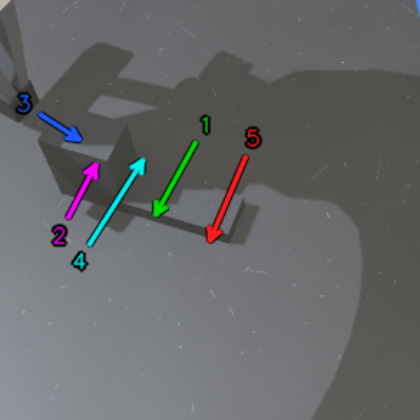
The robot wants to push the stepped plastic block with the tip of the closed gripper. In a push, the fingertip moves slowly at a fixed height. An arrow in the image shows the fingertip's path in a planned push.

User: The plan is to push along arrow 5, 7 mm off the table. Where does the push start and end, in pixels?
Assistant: From (245, 157) to (210, 240)

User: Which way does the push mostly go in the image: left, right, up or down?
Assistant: down

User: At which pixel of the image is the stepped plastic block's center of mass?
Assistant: (115, 170)

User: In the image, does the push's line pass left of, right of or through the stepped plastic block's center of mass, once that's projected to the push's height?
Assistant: Right of it

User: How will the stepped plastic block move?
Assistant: It slides, and turns clockwise by about 30° (seen from above).
